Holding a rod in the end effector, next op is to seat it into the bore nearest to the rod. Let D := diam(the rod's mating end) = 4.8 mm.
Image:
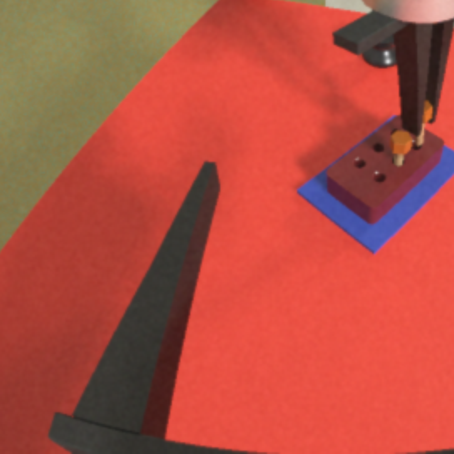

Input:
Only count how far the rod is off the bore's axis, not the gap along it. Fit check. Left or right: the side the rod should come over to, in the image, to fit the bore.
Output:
Left
